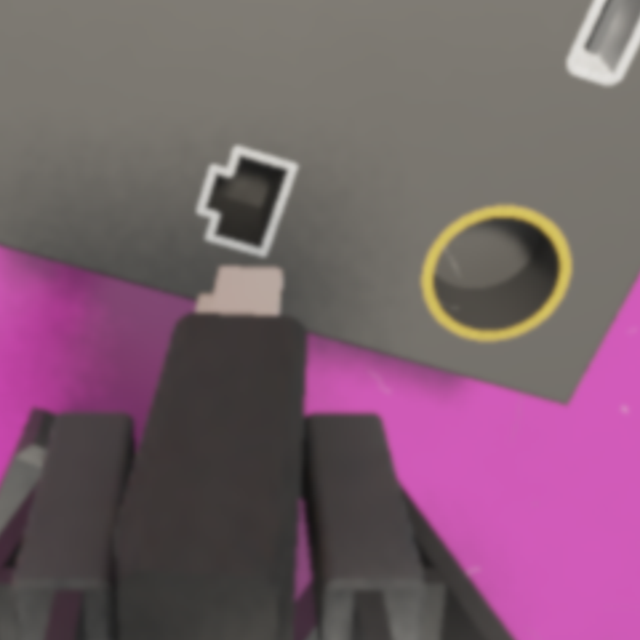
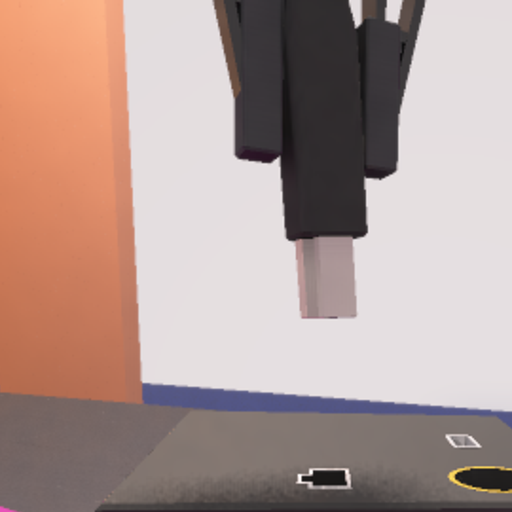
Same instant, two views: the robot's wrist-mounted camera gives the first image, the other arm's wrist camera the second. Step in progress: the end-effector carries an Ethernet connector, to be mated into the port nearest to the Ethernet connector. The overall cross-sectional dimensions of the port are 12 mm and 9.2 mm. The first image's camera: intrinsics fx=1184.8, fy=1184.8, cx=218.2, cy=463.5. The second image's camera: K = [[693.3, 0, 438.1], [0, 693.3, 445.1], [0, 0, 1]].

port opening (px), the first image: [250, 202]
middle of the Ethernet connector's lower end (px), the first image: [250, 316]
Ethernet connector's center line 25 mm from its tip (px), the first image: [232, 426]
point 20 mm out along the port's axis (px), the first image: [250, 266]
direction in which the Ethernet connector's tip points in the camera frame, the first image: [0.09, -0.51, 0.85]
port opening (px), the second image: [329, 478]
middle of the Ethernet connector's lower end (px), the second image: [331, 317]
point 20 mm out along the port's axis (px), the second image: [330, 383]
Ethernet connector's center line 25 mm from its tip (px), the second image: [322, 183]
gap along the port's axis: 33.0 mm
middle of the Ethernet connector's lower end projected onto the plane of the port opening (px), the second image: [329, 478]
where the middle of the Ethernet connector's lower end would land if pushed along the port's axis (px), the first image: [250, 202]
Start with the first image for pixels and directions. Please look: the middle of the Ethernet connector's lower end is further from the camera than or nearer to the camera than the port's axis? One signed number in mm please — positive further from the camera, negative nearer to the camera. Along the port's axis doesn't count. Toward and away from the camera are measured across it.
-0.1
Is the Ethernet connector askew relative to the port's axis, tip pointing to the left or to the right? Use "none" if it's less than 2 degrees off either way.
right
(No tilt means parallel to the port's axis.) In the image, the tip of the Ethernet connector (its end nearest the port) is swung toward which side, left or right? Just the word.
right
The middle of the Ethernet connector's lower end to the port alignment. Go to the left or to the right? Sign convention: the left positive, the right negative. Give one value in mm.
0.0
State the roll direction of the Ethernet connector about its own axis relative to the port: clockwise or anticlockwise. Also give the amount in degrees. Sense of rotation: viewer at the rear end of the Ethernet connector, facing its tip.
anticlockwise, 17 degrees
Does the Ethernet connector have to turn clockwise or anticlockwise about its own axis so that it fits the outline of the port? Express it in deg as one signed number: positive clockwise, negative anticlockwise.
17
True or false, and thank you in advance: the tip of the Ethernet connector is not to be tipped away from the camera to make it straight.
True
